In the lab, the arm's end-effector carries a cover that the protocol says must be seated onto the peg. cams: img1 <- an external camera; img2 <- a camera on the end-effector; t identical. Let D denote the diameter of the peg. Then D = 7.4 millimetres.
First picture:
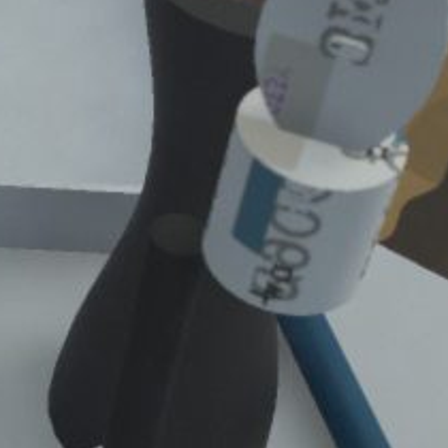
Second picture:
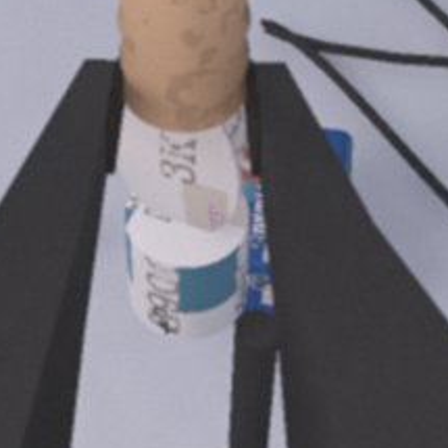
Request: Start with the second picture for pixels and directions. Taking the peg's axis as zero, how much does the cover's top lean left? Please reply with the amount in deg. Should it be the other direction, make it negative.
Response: 1
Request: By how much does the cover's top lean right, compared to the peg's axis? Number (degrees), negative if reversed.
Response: -1
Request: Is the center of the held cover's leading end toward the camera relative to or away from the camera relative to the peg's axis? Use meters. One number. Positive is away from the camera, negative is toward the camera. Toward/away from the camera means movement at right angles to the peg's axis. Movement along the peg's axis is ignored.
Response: 0.005
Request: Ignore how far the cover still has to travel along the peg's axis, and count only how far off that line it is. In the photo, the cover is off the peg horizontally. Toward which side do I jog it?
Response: The right side
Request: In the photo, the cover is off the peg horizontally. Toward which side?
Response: The left side
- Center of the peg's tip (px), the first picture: (180, 234)
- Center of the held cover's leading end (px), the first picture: (282, 258)
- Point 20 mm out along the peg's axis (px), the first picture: (209, 108)
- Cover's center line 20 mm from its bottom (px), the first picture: (322, 131)
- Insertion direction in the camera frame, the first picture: [-0.08, 0.72, 0.68]
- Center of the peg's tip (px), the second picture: (256, 328)
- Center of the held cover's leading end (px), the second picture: (187, 289)
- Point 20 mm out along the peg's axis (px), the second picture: (262, 255)
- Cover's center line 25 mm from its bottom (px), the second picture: (186, 194)
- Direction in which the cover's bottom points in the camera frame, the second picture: [0.02, 0.74, 0.67]
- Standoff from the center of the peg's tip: 0.002 m
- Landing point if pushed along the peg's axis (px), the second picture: (187, 296)
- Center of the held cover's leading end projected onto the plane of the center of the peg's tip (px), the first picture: (278, 270)
